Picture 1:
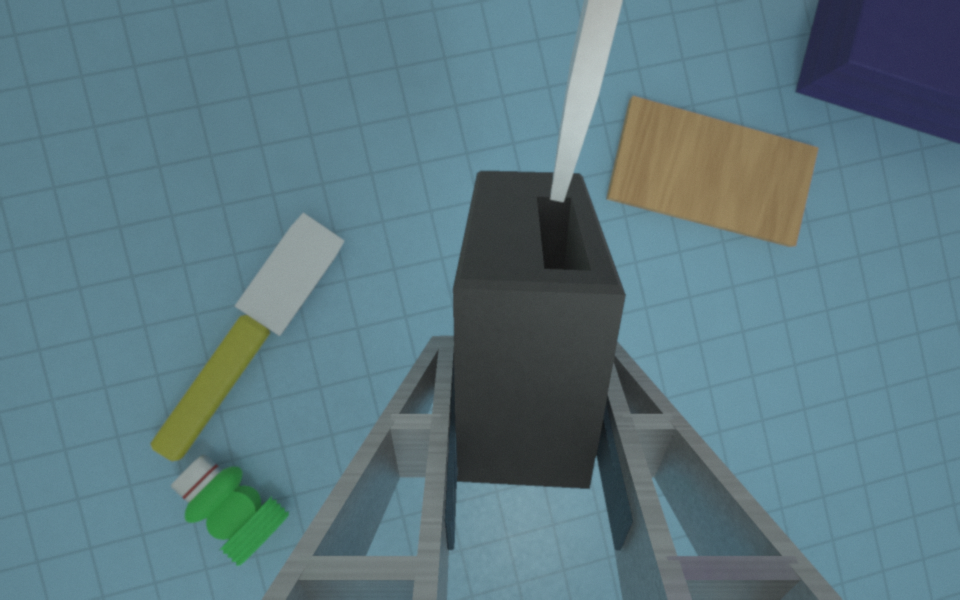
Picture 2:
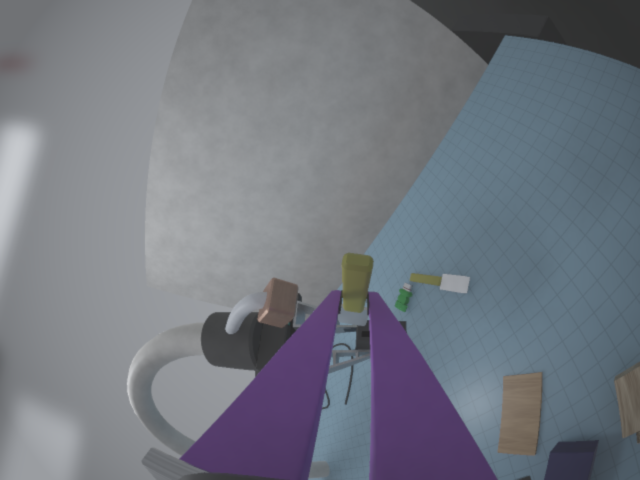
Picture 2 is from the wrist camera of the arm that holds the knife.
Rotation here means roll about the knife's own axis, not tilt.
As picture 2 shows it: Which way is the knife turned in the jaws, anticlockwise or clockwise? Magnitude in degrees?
Clockwise, 6°

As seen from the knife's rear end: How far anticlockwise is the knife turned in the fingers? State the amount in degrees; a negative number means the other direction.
-6

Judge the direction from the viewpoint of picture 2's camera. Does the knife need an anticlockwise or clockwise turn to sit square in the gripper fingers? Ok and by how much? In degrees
Anticlockwise, 6°
